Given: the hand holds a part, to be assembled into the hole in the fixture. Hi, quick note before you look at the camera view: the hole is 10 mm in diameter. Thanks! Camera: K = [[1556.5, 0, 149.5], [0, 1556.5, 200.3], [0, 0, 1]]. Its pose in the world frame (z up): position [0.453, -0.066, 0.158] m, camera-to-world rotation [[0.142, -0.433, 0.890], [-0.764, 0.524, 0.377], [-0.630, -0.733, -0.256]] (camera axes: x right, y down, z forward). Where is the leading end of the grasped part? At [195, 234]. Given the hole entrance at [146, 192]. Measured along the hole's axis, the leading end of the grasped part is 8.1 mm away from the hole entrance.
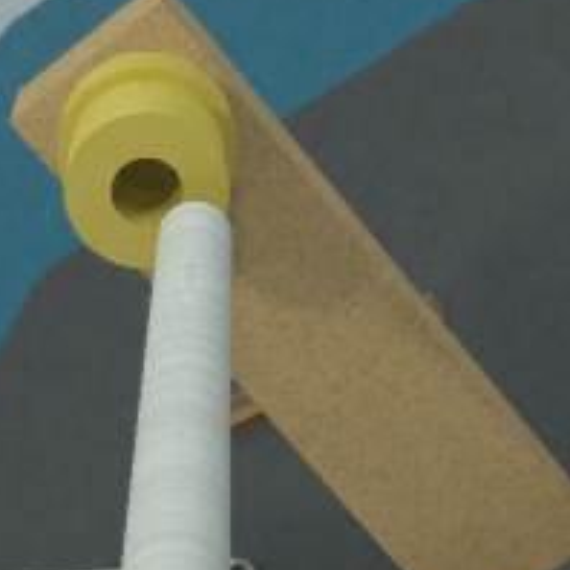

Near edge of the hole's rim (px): [145, 157]
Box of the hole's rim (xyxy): [110, 157, 183, 226]
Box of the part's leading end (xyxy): [158, 201, 231, 267]
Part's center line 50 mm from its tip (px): [183, 433]
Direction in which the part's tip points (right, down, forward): [0.05, -0.40, 0.92]
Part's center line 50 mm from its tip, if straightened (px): [208, 403]
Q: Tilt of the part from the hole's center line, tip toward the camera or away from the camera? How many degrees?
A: Toward, 4°
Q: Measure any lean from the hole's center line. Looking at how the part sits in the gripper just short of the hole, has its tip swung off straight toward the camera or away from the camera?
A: Its tip has swung 4° toward the camera.
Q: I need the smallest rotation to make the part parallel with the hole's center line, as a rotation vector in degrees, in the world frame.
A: [0, 1, 5]
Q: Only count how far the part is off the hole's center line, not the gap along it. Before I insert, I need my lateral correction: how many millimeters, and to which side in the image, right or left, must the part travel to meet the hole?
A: 6.4 mm, left
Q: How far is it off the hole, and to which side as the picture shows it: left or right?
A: 6.4 mm to the right
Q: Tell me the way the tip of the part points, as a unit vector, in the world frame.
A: [0.99, 0.10, 0.02]
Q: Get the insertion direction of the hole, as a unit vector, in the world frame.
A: [0.98, 0.18, 0.00]
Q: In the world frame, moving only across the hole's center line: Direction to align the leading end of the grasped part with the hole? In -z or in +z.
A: +z
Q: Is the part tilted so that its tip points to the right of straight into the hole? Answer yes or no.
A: yes
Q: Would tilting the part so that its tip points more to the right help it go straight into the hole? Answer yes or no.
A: no
